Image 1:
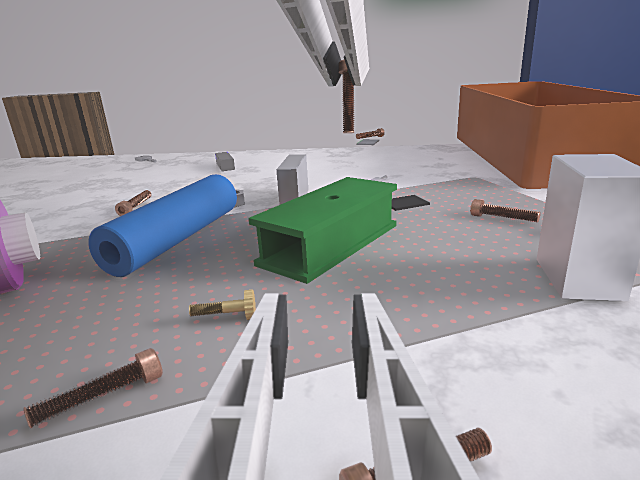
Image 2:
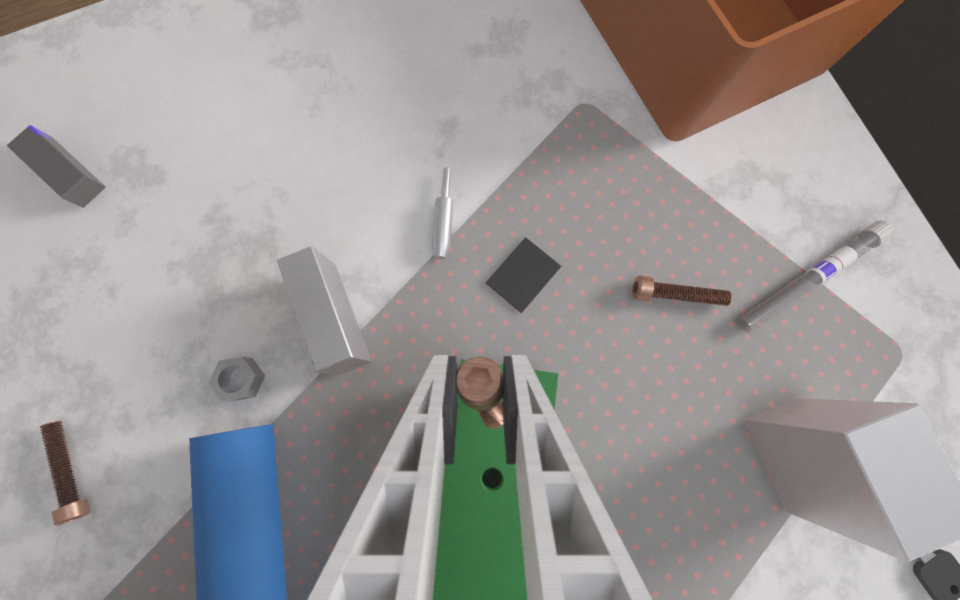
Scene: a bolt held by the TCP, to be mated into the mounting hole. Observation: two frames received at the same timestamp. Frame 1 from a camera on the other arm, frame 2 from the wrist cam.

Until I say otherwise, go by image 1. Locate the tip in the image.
[348, 132]
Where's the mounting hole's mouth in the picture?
[332, 197]
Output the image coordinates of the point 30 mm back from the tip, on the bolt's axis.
[348, 86]
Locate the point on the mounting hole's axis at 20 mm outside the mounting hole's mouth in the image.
[330, 166]
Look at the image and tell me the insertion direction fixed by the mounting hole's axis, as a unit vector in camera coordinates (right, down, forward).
[0.05, 0.92, 0.39]
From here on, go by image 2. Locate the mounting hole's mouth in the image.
[492, 479]
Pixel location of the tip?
[493, 417]
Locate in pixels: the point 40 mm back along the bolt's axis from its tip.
[480, 385]
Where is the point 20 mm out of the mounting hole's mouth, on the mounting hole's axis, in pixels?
[493, 490]
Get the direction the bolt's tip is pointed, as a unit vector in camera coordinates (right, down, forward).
[0.11, 0.44, 0.89]
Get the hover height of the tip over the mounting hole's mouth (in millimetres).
36.6 mm
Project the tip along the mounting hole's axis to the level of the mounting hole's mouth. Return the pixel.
[491, 411]
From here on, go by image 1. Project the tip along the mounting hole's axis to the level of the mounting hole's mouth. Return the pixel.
[350, 186]
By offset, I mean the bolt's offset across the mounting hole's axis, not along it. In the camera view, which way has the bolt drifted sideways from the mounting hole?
To the right
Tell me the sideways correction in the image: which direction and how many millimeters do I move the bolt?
Left, 12.3 mm
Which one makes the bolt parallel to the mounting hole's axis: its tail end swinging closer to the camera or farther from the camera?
closer
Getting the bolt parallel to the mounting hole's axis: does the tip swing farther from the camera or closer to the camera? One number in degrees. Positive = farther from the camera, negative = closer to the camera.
17
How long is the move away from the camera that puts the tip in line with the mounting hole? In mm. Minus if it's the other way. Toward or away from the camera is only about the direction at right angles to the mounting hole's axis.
-24.1
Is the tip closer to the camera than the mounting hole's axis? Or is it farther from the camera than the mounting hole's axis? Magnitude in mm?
farther, 24.1 mm
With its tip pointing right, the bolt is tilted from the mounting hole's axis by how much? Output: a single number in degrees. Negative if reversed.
-1
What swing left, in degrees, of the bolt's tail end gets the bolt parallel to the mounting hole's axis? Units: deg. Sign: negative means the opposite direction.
1
